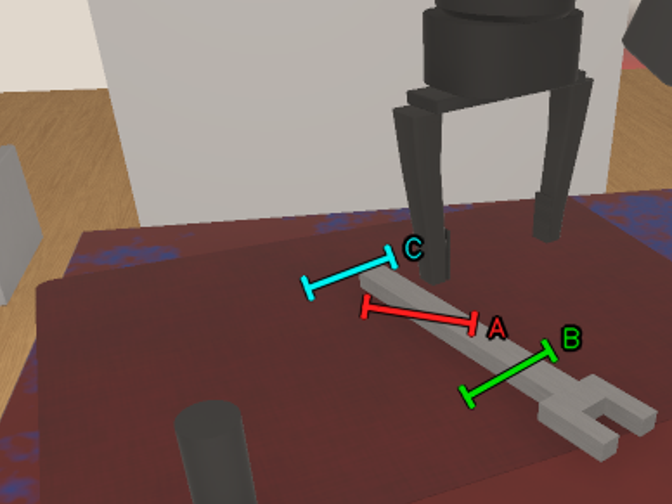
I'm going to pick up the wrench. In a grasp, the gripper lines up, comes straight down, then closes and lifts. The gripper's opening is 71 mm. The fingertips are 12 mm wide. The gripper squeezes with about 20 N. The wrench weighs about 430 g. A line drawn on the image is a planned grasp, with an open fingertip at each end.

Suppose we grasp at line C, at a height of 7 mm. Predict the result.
The fingers miss it, and close on air.
